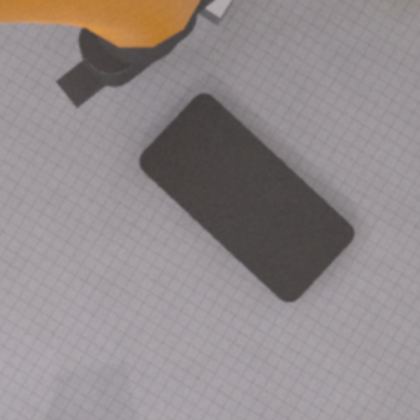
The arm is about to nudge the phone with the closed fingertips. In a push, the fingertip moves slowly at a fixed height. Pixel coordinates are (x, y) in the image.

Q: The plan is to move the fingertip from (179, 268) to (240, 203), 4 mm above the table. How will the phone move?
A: It slides along with almost no turn.
